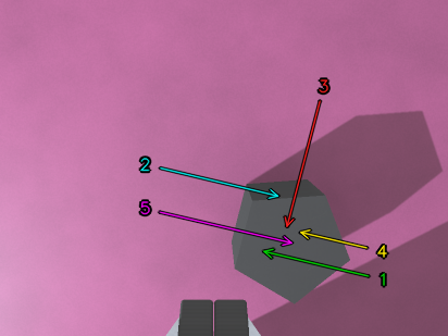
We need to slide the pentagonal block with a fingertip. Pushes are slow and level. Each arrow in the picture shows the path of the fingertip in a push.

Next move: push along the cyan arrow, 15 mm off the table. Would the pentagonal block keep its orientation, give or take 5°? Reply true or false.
false
